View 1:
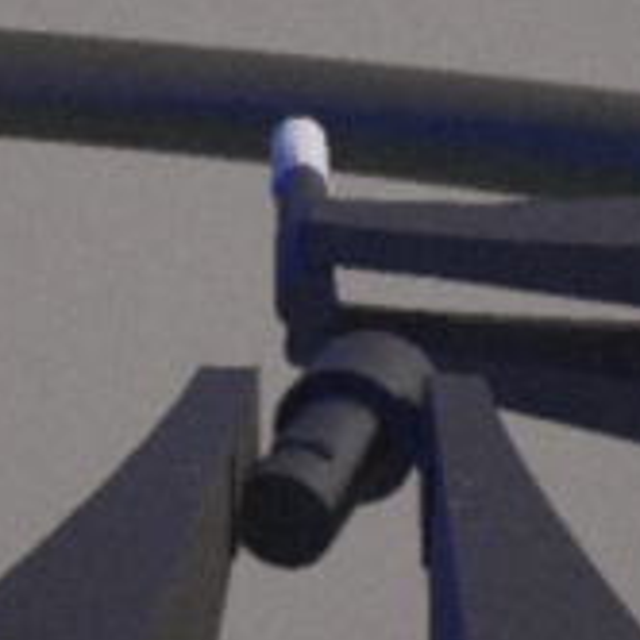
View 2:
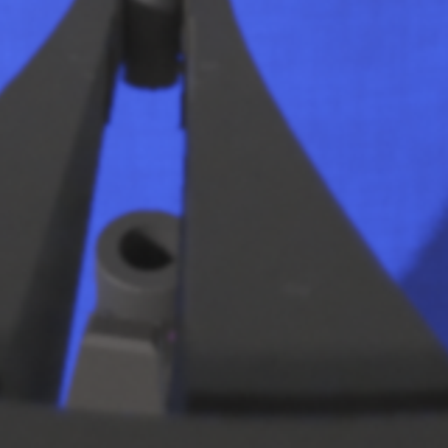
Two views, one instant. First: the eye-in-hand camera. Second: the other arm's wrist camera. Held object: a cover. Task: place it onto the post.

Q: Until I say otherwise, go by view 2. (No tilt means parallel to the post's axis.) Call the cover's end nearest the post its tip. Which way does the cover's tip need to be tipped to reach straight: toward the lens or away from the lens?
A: Away from the lens, by 20°.
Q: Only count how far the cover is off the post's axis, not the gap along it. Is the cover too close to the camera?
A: Yes.
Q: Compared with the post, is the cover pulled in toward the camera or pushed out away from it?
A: Pulled in
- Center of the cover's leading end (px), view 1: (375, 396)
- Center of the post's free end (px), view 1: (306, 303)
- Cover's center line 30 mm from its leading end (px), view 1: (301, 494)
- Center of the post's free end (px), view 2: (150, 80)
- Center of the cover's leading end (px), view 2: (148, 247)
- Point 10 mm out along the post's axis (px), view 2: (147, 131)
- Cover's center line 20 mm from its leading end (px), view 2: (145, 307)
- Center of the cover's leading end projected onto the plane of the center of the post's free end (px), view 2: (158, 101)
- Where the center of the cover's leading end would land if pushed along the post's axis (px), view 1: (362, 319)
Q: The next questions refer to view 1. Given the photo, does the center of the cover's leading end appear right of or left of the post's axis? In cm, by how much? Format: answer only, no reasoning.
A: Right, 0.84 cm
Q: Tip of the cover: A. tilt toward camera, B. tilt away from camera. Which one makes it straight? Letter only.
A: A
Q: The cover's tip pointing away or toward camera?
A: away
